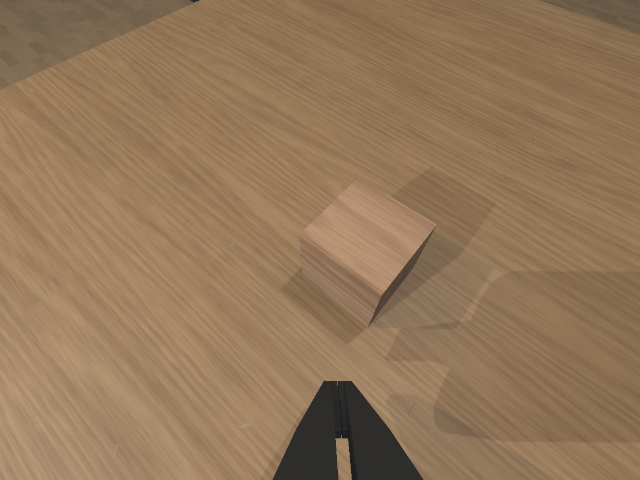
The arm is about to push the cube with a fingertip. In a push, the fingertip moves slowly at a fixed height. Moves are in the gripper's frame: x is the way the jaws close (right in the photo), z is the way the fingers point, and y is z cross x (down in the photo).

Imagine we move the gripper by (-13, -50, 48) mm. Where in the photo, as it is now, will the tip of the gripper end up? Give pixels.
(308, 236)

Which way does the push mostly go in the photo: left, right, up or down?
up

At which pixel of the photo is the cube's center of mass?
(363, 253)

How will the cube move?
It slides, and turns clockwise by about 20° (seen from above).

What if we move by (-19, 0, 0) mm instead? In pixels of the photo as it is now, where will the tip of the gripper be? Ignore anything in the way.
(289, 384)

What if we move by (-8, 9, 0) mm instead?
(316, 404)
